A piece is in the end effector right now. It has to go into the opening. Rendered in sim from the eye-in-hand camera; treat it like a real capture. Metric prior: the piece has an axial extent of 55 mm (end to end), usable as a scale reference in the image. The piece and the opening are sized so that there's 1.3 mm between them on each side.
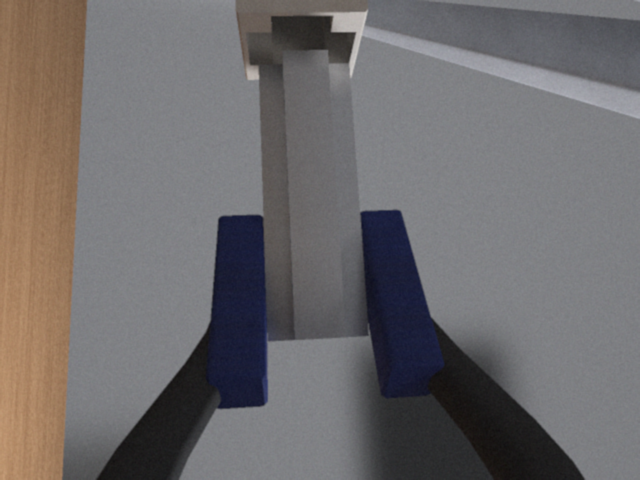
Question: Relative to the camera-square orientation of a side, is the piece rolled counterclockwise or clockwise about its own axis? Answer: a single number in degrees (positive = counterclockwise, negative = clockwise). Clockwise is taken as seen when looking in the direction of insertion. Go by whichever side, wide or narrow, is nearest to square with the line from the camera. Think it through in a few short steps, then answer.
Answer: Across its tip, its midline runs from [259, 75] to [346, 74]
Square to the camera, that would run from [259, 77] to [347, 73]
So it's rolled about 4° clockwise
Final answer: -4
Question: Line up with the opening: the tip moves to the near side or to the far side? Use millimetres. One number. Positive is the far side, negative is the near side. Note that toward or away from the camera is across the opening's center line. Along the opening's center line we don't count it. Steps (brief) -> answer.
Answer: Tip at [303, 75], opening at [300, 49]
Gap along the axis ≈ 2.3 mm
Pushed straight in, it lands at [302, 65]
Its miss has a component of 15.8 px to the far side
Scale that way ≈ 2.72 px/mm
Offset = 15.8 / 2.72 = 5.8 mm
Final answer: -5.8
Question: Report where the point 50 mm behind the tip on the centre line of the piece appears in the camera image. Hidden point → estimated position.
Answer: [315, 313]
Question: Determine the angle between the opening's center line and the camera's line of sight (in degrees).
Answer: 57 degrees
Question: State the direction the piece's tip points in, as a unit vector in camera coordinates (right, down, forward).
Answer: [-0.05, -0.98, 0.19]
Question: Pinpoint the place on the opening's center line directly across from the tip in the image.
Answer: [301, 59]
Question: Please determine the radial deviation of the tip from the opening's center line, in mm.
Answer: 5.8 mm
